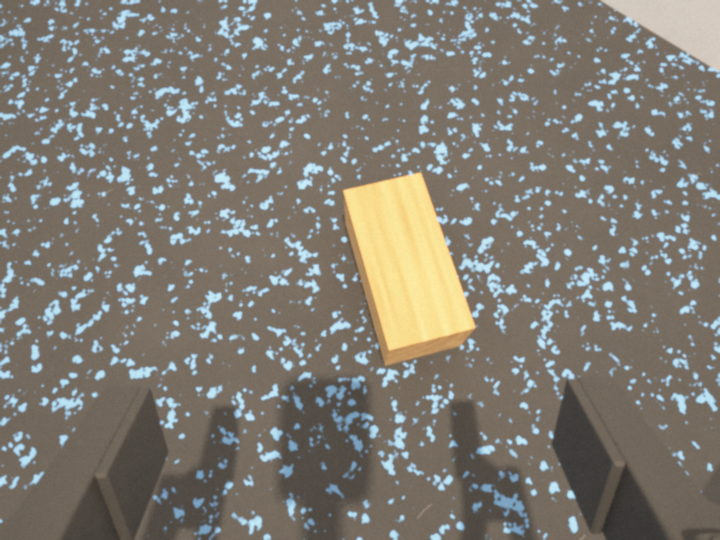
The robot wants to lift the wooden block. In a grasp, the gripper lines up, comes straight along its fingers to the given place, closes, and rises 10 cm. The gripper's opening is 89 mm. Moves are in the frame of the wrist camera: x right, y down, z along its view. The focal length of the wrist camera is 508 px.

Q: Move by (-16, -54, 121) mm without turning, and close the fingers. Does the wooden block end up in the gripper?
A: No

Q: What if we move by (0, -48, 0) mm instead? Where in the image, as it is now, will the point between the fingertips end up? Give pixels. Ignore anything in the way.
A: (359, 202)

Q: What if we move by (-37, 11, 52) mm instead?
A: (245, 403)

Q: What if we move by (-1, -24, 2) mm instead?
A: (354, 306)

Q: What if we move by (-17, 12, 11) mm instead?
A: (288, 452)

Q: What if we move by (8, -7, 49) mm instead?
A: (384, 349)

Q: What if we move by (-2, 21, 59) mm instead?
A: (355, 428)
